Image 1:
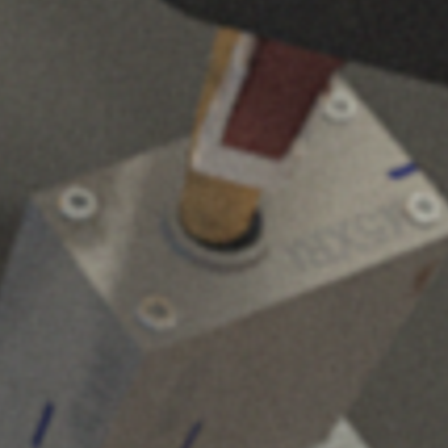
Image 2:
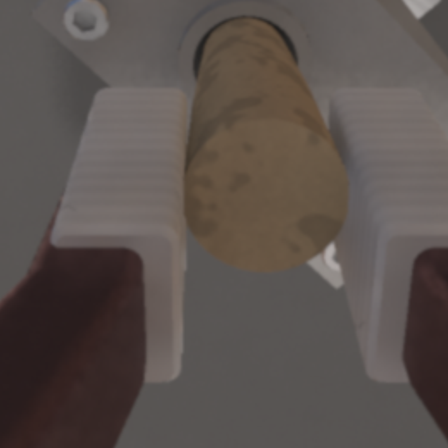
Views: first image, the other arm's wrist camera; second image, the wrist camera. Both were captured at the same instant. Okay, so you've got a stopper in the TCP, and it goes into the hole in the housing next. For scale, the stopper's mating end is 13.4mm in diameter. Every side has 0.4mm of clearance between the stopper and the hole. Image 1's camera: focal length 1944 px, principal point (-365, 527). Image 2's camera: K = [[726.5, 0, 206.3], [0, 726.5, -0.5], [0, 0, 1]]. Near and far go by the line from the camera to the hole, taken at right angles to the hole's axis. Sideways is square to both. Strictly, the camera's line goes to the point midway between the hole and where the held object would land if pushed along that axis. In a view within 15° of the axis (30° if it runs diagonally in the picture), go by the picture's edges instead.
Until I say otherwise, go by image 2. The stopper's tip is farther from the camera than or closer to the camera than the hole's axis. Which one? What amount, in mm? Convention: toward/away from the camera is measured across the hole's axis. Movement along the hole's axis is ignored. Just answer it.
1.3 mm closer
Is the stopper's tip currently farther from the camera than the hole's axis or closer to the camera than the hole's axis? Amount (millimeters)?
1.3 mm closer
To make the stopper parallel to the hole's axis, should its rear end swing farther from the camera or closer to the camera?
Farther
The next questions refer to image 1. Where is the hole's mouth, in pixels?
(220, 218)
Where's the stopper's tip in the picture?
(213, 214)
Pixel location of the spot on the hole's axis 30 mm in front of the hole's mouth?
(279, 94)
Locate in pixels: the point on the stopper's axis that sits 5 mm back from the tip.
(219, 194)
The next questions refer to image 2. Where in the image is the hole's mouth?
(245, 65)
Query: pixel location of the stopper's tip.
(244, 58)
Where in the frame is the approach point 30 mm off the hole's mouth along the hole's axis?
(261, 194)
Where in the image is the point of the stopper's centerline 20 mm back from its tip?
(253, 117)
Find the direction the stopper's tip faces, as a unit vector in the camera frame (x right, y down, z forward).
[0.00, -0.24, 0.97]
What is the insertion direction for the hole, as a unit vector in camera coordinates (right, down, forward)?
[0.00, -0.33, 0.94]
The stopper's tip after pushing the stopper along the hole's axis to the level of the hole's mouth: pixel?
(244, 56)
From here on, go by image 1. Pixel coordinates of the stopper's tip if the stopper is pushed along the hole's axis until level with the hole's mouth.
(212, 217)
